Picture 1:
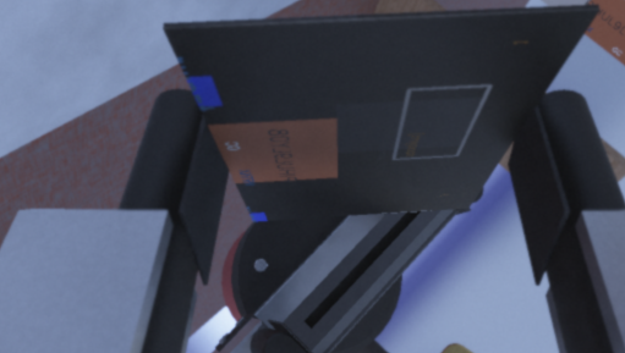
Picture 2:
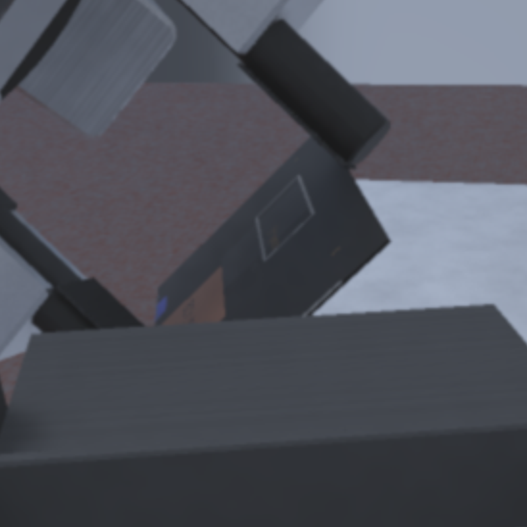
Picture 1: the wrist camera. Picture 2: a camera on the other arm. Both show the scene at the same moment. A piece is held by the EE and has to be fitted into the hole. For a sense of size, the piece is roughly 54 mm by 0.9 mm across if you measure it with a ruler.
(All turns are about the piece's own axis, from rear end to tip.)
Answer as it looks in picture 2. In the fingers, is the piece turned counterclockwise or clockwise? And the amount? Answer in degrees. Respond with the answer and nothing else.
clockwise, 4°

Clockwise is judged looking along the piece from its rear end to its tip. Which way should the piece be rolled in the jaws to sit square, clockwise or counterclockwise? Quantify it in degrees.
clockwise, 4°

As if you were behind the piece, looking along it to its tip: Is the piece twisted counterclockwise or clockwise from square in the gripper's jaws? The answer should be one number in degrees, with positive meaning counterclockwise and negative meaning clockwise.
4

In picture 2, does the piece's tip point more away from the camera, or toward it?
toward
